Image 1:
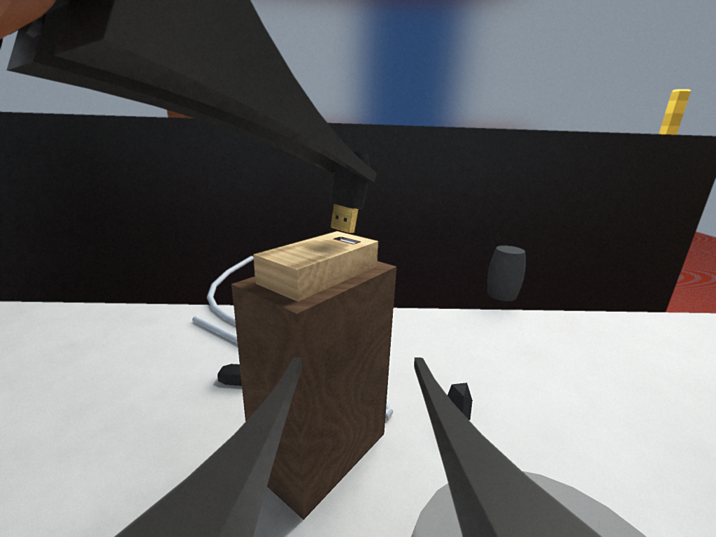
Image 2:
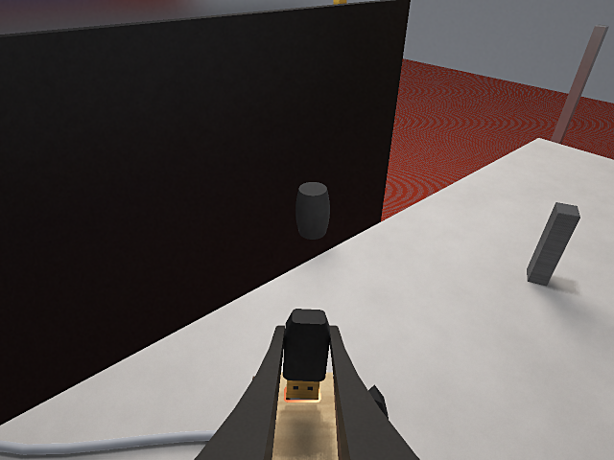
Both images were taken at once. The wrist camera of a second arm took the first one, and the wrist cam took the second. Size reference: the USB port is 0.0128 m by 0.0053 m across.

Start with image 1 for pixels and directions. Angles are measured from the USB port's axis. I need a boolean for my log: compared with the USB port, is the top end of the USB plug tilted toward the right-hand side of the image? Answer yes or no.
yes
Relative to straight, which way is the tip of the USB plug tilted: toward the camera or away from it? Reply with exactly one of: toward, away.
toward
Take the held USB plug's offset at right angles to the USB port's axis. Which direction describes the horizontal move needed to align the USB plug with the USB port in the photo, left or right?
Right
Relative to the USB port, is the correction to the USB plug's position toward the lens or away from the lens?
Away from the lens
